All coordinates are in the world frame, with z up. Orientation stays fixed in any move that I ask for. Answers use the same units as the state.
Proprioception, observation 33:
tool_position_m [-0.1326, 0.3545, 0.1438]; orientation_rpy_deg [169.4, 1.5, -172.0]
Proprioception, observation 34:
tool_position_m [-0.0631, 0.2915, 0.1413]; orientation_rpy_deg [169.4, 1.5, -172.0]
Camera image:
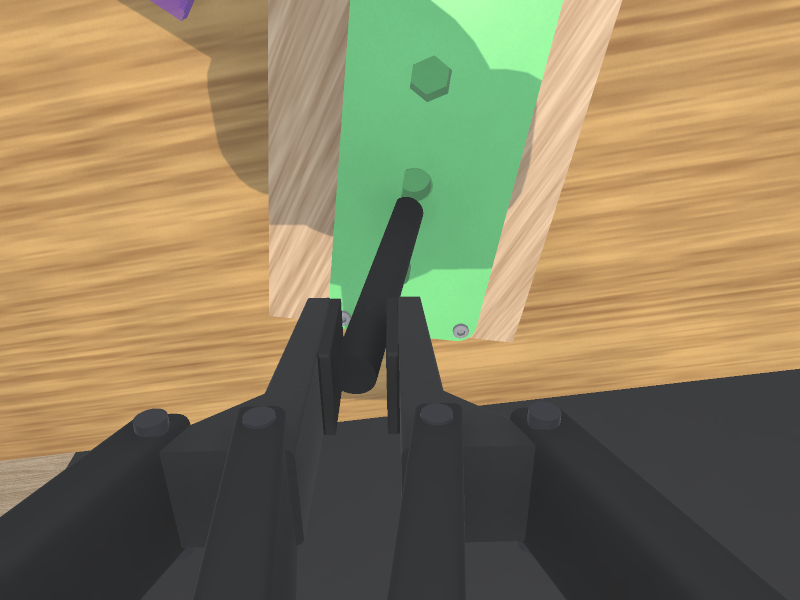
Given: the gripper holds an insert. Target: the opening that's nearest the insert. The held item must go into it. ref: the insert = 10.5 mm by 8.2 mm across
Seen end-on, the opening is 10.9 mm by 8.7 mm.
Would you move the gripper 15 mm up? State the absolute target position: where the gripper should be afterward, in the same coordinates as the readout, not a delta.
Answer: [-0.0631, 0.2915, 0.1563]
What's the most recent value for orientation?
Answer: [169.4, 1.5, -172.0]
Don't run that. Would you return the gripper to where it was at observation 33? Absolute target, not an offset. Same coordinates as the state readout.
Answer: [-0.1326, 0.3545, 0.1438]
